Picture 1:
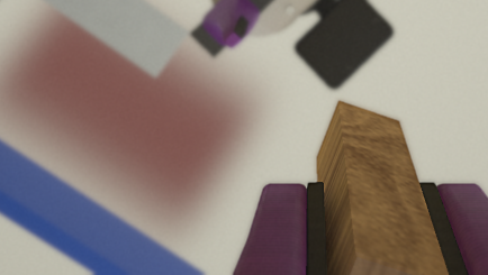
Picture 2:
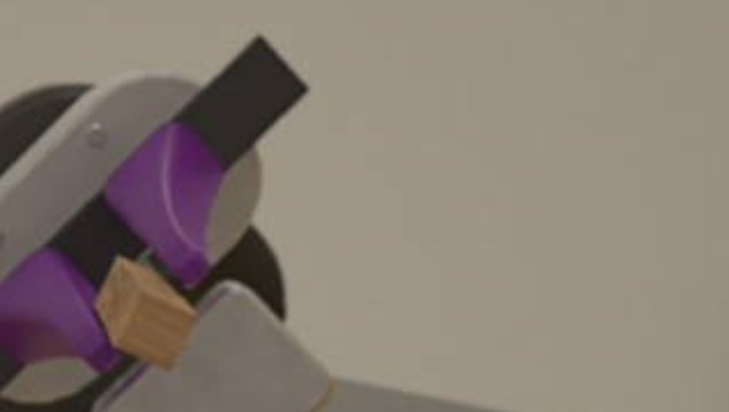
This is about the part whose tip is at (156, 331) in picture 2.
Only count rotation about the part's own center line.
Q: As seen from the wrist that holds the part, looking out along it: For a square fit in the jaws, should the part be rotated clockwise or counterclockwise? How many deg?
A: 20 degrees counterclockwise
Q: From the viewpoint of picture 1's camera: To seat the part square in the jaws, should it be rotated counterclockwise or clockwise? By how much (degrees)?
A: 20 degrees counterclockwise
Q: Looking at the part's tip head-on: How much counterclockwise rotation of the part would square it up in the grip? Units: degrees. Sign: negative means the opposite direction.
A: -20
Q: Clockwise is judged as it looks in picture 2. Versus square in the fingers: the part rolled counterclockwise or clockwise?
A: counterclockwise
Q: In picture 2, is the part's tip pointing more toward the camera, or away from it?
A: toward
